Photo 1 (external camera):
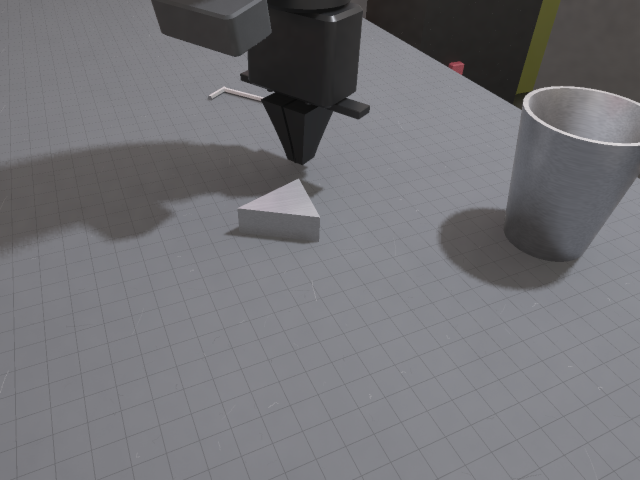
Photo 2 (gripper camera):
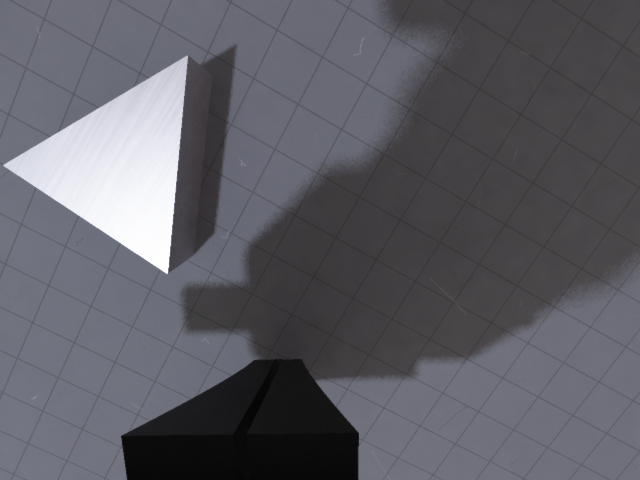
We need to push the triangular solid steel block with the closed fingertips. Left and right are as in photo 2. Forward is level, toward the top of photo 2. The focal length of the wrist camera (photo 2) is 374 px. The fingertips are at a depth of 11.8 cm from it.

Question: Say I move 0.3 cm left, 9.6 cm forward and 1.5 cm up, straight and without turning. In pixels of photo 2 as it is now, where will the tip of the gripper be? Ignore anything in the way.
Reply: (249, 33)

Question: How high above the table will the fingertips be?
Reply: 2.3 cm

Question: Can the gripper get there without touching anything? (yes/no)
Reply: yes

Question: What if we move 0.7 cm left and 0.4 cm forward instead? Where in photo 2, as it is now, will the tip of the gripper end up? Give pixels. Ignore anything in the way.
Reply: (258, 370)

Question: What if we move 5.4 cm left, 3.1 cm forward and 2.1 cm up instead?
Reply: (46, 314)
